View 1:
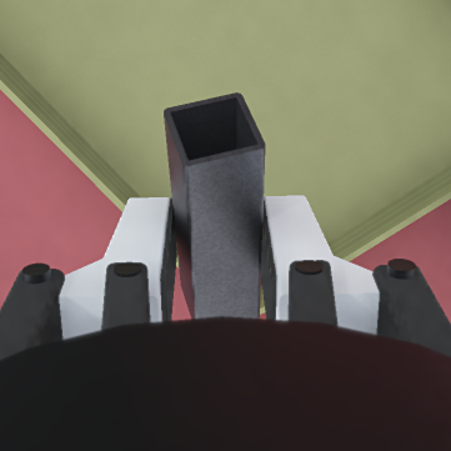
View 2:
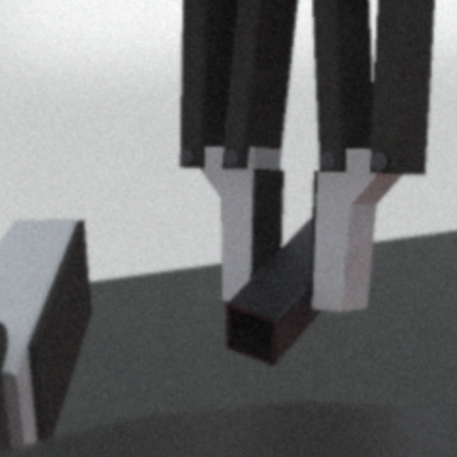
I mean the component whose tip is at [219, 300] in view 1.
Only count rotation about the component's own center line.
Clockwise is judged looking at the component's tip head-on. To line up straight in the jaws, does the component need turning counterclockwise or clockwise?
Counterclockwise
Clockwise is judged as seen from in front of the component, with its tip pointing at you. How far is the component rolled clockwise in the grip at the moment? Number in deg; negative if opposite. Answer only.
16
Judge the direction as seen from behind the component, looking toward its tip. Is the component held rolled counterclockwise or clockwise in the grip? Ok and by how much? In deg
Counterclockwise, 16°
